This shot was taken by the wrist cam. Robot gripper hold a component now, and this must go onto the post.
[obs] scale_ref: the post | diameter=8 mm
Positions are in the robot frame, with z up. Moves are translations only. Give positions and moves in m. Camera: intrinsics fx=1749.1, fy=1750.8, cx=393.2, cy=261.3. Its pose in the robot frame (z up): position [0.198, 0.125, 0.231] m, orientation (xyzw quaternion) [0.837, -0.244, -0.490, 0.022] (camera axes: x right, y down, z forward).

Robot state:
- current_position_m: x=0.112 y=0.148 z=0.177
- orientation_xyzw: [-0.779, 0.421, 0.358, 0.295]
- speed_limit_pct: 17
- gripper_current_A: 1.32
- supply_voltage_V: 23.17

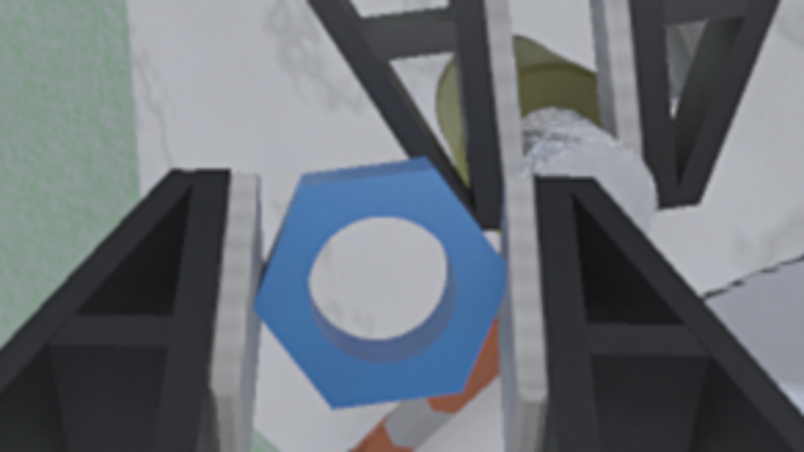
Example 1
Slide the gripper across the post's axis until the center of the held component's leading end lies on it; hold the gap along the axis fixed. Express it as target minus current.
x=0.007 y=-0.003 z=-0.011
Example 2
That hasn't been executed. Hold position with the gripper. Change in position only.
x=0.000 y=0.000 z=0.000
